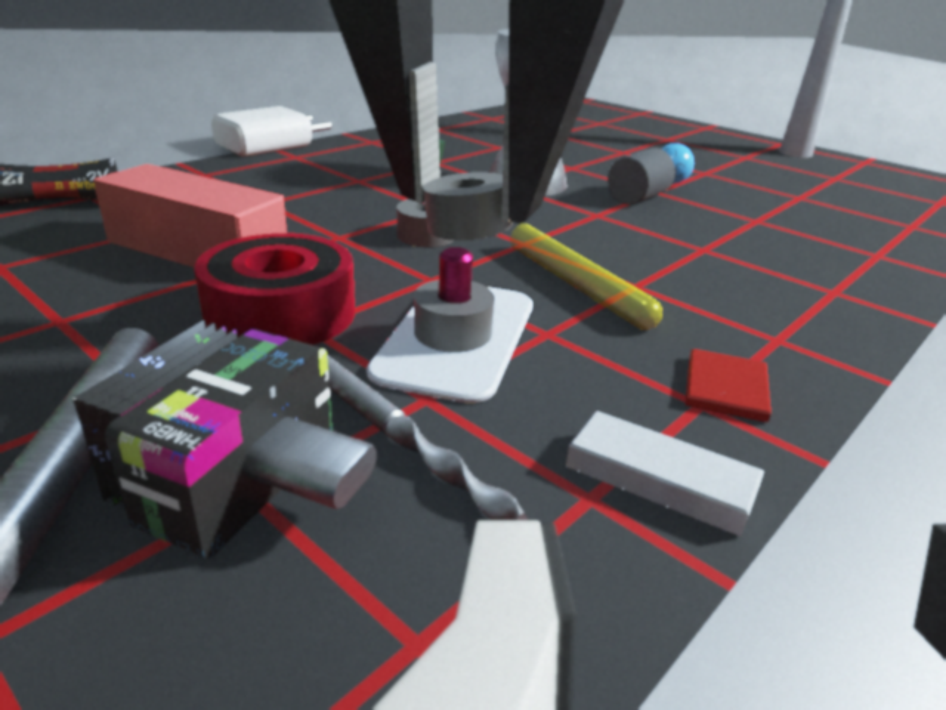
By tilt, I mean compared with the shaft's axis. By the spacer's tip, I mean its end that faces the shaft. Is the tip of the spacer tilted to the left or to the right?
The tip is tilted to the right.

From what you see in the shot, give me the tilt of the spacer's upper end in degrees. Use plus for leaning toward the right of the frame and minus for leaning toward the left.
-7°

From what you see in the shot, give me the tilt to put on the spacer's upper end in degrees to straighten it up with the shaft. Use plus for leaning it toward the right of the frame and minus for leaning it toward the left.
7°

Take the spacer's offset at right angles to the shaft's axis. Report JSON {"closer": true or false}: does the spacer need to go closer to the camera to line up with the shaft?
{"closer": true}

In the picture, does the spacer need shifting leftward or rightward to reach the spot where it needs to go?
It needs shifting leftward.

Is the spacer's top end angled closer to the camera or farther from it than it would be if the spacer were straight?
It's angled farther from the camera.

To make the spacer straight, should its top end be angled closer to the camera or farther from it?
It should be angled closer to the camera.
